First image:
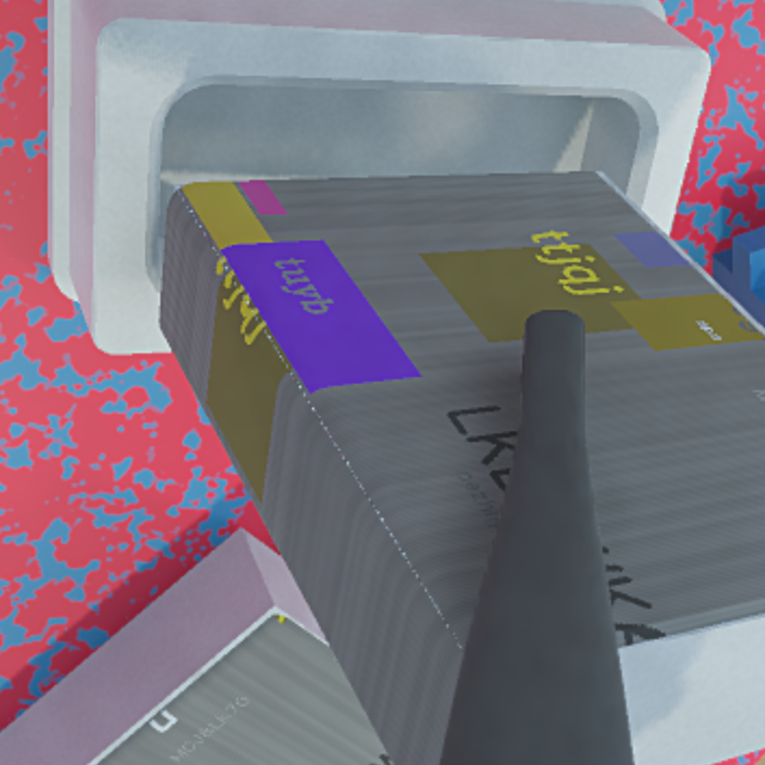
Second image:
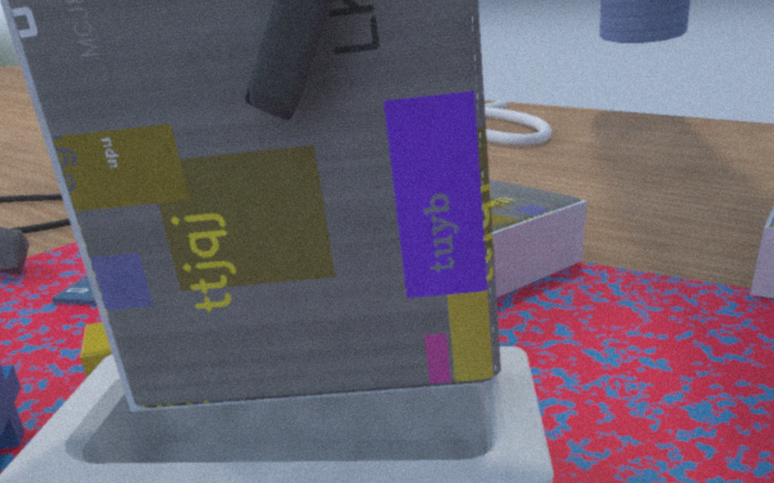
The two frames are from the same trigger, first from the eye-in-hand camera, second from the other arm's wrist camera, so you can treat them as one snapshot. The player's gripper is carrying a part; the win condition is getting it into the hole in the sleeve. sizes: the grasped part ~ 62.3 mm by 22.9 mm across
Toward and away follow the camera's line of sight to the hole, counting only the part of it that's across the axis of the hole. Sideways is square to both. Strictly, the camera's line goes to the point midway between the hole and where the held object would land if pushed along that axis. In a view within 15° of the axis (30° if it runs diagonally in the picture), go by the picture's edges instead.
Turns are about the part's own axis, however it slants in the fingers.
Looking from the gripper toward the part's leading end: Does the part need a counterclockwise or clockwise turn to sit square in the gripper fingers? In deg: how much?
counterclockwise, 16°
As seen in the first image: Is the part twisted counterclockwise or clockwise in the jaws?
clockwise
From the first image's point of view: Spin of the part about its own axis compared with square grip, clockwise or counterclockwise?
clockwise
